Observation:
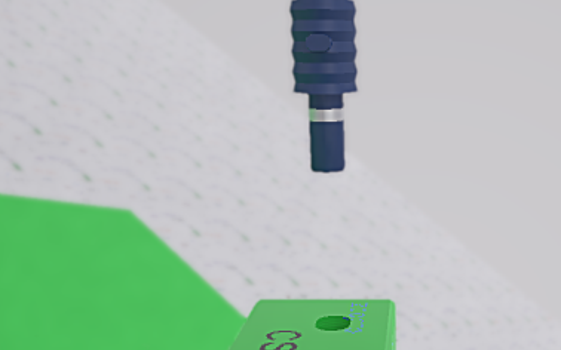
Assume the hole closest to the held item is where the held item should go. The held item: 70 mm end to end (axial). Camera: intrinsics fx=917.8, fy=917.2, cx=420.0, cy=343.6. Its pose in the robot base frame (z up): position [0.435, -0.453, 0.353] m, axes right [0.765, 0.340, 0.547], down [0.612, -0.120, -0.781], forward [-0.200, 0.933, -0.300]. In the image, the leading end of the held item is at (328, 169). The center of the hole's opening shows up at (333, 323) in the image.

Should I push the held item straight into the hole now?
Yes. It's lined up and straight, so guide it straight in.
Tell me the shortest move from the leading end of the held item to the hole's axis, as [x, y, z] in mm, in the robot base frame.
[0.0, 0.0, 0.0]
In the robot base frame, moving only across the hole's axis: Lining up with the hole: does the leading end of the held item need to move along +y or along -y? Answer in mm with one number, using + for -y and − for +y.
0.0
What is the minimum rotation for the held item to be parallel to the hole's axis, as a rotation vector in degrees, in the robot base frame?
[0, 0, 0]
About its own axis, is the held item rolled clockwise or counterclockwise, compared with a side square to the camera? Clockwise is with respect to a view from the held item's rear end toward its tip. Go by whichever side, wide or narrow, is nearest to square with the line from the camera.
Clockwise
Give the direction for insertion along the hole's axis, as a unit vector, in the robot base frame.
[0.52, 0.19, -0.84]
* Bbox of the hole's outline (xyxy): [315, 315, 350, 330]
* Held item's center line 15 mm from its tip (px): (325, 75)
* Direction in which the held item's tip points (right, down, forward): [0.00, 0.95, 0.32]
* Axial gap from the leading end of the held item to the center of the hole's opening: 26.6 mm
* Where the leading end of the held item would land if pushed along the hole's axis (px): (333, 323)
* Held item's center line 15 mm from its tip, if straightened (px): (325, 75)
